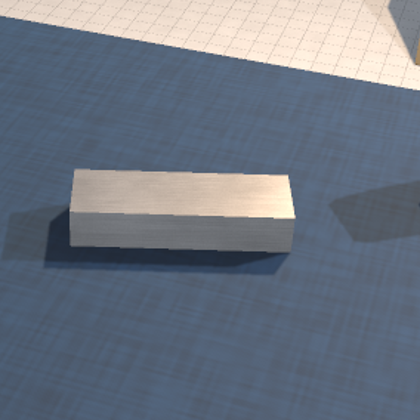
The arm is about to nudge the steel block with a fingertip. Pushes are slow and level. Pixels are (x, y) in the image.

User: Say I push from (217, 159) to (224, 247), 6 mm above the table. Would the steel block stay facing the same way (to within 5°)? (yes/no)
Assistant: no
